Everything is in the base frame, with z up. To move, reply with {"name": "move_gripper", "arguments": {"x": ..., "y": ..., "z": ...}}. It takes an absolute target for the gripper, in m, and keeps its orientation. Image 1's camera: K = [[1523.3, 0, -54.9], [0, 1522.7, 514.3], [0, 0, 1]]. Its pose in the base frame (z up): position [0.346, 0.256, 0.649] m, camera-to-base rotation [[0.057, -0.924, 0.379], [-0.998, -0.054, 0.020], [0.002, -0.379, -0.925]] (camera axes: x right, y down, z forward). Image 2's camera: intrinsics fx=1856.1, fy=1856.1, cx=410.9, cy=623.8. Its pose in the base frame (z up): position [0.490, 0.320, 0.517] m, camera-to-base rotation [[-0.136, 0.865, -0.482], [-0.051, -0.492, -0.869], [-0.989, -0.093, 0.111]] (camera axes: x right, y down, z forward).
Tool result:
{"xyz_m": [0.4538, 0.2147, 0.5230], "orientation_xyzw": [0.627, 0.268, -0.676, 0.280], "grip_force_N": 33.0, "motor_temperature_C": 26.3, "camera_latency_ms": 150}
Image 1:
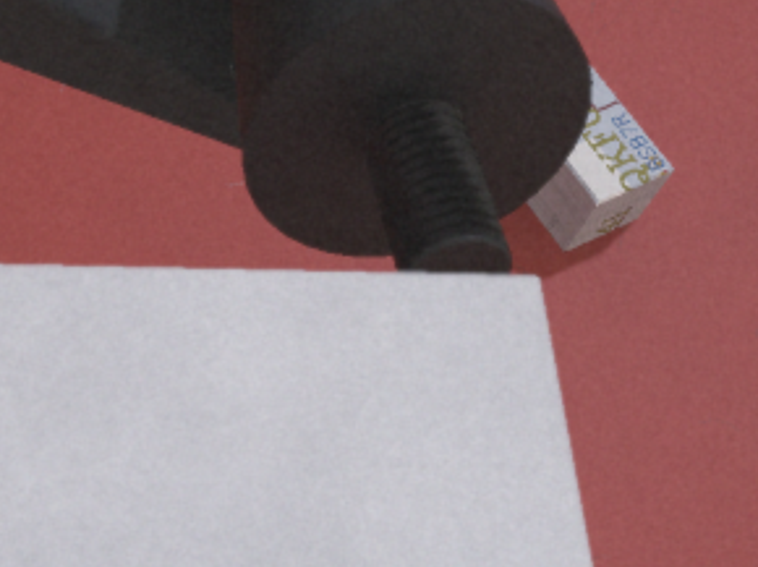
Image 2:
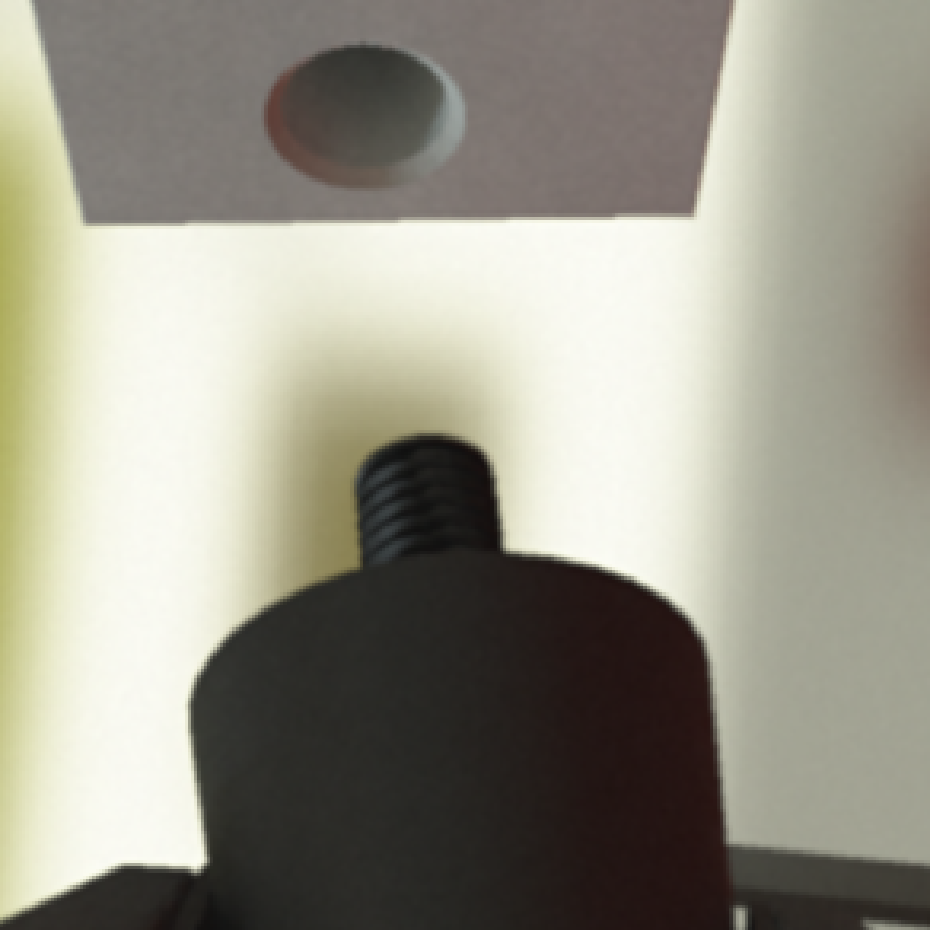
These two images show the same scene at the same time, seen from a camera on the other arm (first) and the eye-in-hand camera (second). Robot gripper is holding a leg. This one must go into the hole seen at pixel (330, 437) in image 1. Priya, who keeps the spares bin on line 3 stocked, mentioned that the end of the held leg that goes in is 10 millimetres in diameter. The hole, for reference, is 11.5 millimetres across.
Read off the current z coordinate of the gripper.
0.5230 m
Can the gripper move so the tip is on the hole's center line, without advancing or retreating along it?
{"name": "move_gripper", "arguments": {"x": 0.4543, "y": 0.2282, "z": 0.5260}}
